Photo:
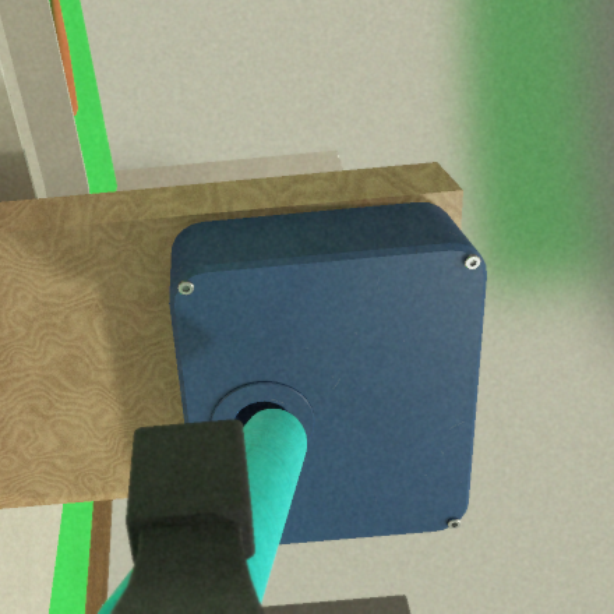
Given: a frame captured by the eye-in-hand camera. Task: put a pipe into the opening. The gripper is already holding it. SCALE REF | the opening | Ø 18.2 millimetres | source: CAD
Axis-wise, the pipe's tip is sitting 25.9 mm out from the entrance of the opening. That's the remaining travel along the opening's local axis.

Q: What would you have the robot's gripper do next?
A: Tilt the pipe's back end 8° right and 31° farther from the camera, pivoting on its tip. Shift the pipe 2.8 mm left and 16.6 mm farther from the camera. Then guide it straight in.
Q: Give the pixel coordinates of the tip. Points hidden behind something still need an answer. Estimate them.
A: (274, 441)
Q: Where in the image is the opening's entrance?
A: (262, 426)
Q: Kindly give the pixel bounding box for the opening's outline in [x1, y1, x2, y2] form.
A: [233, 402, 291, 448]
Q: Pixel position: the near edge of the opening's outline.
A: (258, 403)
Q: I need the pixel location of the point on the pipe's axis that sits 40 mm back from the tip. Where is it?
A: (254, 480)
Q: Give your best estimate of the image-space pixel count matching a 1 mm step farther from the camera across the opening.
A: 2.5
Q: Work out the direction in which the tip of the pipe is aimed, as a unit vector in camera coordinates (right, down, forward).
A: [0.20, 0.10, 0.97]
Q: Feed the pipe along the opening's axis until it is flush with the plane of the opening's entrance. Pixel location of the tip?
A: (264, 382)
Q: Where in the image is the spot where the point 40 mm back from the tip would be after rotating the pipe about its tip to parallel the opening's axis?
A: (294, 568)
